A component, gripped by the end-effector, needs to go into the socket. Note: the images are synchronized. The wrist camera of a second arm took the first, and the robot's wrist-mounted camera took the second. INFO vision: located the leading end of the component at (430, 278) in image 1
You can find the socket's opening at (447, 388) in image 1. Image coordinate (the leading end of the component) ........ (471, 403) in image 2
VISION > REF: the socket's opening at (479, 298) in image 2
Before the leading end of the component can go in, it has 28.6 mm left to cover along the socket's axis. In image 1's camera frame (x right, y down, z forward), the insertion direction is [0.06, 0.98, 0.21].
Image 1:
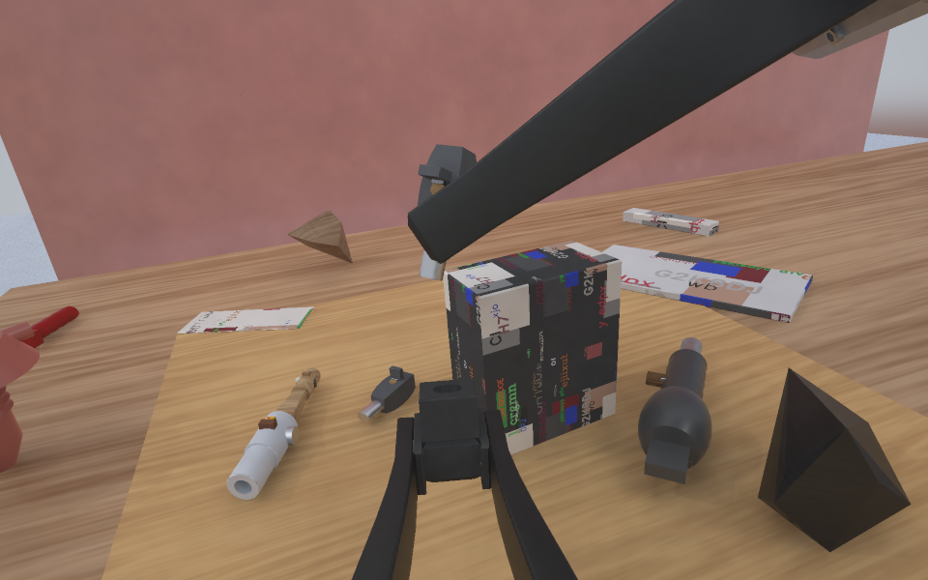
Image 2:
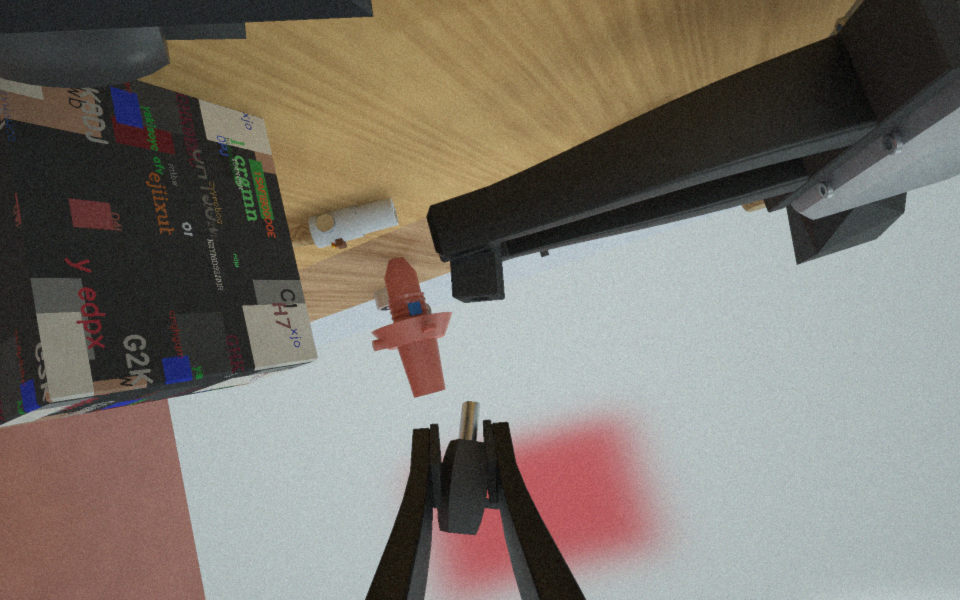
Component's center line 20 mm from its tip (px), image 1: (445, 201)
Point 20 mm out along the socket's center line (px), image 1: (441, 314)
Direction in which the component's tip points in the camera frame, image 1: [-0.20, 0.98, 0.07]
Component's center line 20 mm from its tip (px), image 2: (463, 478)
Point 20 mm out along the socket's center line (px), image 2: (484, 371)
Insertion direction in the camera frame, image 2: [-0.07, -0.99, 0.12]
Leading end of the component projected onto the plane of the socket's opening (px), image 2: (464, 301)
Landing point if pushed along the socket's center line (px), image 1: (438, 382)
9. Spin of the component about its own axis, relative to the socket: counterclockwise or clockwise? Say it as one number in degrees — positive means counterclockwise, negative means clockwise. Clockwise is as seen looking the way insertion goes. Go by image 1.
-32
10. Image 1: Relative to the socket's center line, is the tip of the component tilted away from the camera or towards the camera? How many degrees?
7° towards
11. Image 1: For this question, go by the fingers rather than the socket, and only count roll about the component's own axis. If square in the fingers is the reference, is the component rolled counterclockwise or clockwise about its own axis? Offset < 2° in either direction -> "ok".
Clockwise
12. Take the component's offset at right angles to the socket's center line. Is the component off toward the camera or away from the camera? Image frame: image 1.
away from the camera
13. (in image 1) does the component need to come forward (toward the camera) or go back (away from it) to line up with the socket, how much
forward, 4.9 mm
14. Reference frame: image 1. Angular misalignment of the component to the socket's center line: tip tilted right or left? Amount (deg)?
16° left
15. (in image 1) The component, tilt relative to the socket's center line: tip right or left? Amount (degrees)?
16° left
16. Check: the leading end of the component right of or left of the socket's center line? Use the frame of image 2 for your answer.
Left
